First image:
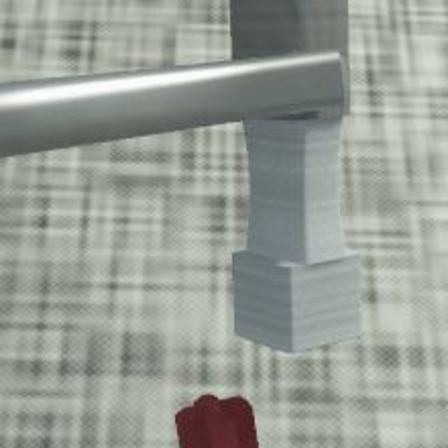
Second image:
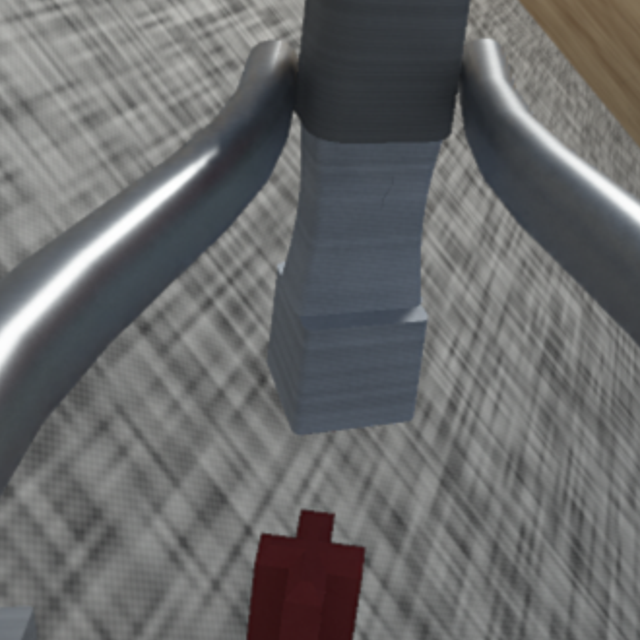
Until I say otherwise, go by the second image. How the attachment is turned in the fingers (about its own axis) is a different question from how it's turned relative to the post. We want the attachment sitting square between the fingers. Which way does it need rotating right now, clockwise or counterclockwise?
It needs rotating clockwise, by 19°.

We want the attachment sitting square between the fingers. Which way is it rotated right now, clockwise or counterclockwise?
Right now it's rotated counterclockwise, by 19°.

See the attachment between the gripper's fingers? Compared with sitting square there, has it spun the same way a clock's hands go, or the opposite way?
It has spun the opposite way to a clock's hands, by 19°.

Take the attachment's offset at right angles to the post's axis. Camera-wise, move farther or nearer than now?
Nearer

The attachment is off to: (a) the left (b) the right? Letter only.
b

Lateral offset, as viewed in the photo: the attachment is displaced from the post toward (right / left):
Right

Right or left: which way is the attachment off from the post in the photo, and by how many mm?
Right, 1 mm

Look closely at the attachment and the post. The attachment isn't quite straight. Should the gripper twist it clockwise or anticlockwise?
clockwise

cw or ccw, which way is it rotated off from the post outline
ccw

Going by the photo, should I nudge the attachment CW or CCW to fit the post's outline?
Nudge it 22° CW.

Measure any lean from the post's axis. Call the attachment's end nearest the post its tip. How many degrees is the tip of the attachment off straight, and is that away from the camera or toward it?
7°, toward the camera

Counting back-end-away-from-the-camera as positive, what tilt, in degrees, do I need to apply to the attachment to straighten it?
-7 degrees

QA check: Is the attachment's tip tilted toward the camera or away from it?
The tip is tilted 7° toward the camera.
